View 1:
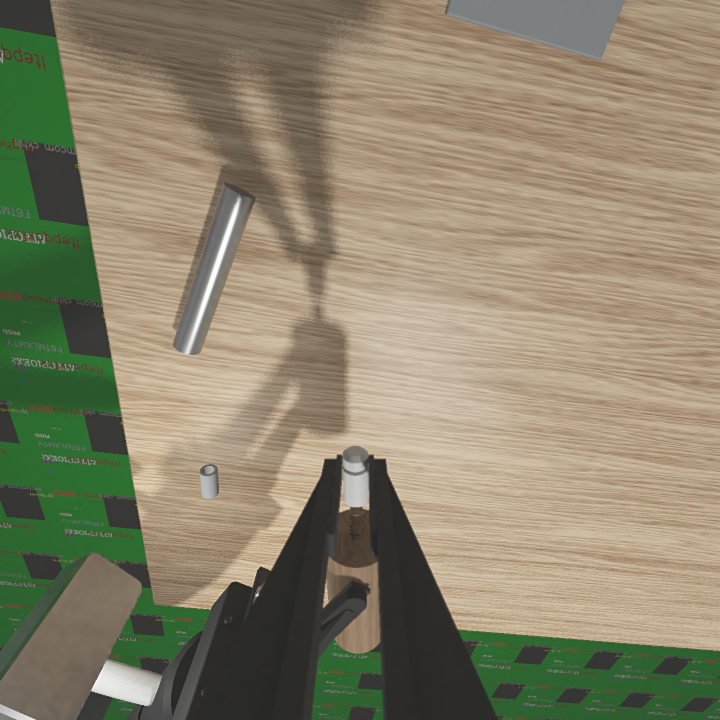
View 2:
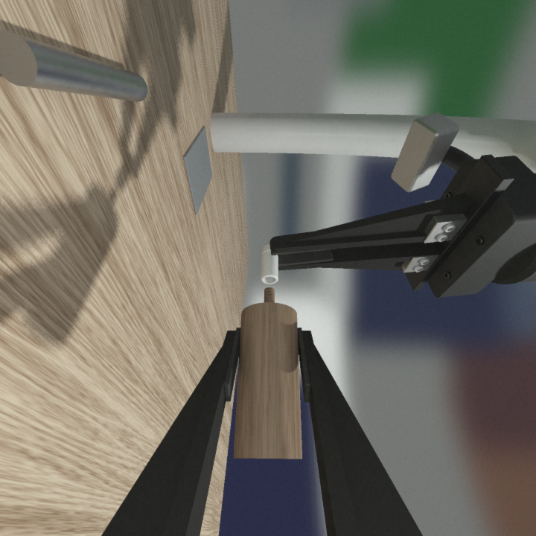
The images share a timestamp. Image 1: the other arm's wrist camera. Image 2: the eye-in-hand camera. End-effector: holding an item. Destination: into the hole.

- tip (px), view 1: [356, 509]
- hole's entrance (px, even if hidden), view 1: [356, 498]
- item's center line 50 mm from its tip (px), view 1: [357, 586]
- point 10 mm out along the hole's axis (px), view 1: [356, 516]
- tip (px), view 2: [269, 289]
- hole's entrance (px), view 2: [269, 280]
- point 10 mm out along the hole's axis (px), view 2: [269, 295]
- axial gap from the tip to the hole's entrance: 6.4 mm
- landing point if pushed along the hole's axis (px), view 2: [269, 280]
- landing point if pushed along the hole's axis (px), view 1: [356, 498]
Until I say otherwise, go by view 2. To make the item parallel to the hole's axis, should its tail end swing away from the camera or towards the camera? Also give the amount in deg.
0 degrees
